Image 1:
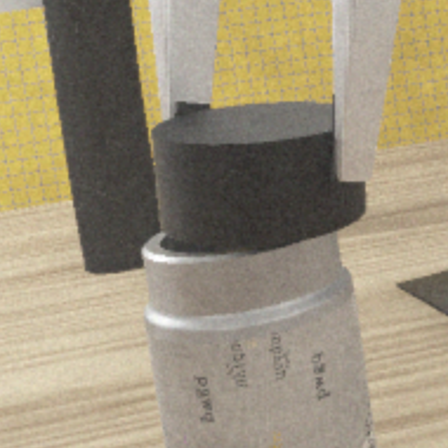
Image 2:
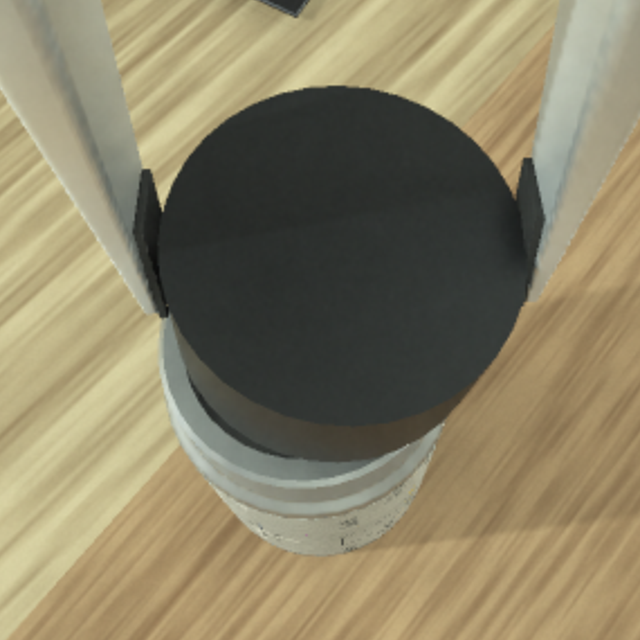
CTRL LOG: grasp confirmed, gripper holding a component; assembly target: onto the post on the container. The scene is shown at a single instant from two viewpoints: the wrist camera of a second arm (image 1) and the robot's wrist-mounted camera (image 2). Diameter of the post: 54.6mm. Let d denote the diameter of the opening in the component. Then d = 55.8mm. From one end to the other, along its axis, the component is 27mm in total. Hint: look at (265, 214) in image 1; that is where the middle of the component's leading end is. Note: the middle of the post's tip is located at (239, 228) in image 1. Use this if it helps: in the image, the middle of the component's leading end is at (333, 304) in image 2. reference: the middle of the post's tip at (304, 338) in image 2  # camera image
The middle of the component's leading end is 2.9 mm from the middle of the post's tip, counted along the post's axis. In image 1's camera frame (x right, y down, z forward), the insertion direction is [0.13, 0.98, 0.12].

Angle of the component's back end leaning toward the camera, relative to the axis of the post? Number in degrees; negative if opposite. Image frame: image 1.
4
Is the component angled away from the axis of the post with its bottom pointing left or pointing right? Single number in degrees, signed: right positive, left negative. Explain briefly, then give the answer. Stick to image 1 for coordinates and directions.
Bottom at (265, 214)
20 mm back along its center line: (259, 146)
If it were straight, that would be at (254, 146)
The difference has a component of 4.7 px right
At about 3.58 px/mm, that's 4.7 / 3.58 = 1.3 mm
Its back end leans asin(1.3 / 20) = 4° that way, so its bottom points left
Answer: -4
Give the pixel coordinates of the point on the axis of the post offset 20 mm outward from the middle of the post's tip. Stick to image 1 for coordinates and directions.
(228, 160)
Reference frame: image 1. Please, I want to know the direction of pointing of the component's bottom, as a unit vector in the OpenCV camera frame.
[0.06, 0.98, 0.17]
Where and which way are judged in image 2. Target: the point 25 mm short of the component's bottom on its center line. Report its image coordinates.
(344, 249)
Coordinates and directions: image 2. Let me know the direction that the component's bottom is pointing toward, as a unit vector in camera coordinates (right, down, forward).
[-0.09, 0.37, 0.92]
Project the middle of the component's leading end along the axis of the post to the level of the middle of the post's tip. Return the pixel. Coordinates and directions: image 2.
(333, 310)
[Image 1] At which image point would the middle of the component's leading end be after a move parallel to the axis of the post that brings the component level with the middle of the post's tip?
(266, 224)
